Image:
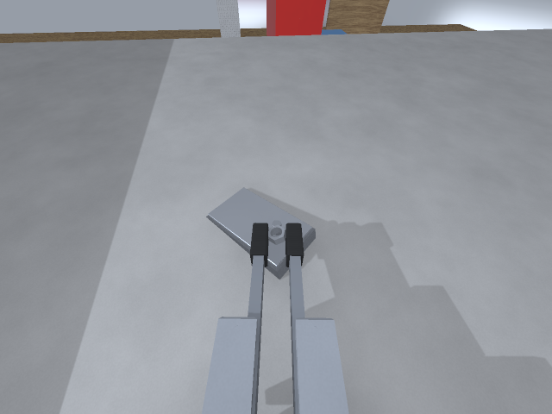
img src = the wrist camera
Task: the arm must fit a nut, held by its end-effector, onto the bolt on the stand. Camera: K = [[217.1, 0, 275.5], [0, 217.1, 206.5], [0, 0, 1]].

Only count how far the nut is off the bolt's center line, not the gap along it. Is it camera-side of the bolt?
Yes.

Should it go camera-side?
No.

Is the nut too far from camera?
No
